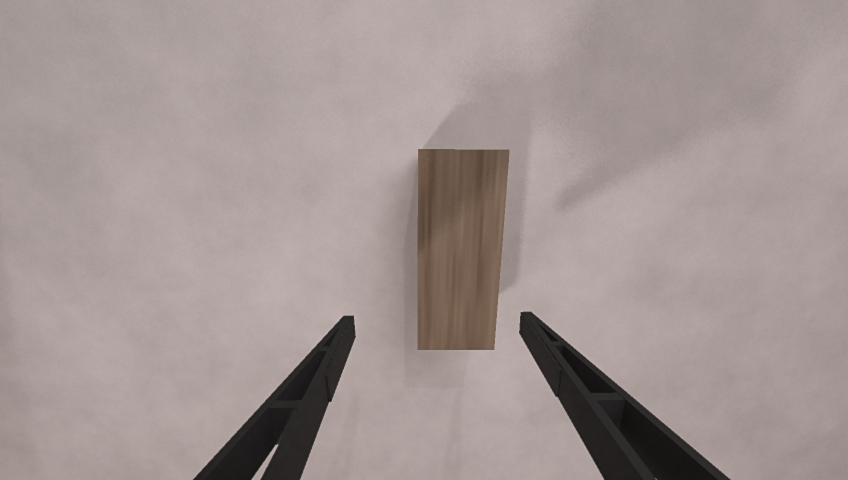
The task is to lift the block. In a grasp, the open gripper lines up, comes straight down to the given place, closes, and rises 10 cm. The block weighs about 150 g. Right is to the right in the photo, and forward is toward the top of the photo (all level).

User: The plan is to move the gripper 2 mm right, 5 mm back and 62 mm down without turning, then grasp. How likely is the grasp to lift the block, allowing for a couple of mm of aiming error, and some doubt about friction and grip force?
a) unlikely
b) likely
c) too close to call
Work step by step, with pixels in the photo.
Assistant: Open fingertips: (380, 281) and (490, 278)
Their height above the table: 22 mm
Way in: clear.
The fingers overlap it by 29 mm from their tips.
Width at the pads: 45 mm
Once gripped, the pads press on it about 5° from head-on.
Weight: about 150 g
Center of mass: (454, 245), 24 mm horizontally from the middle of where it's gripped
The pads can hold that.
Answer: b
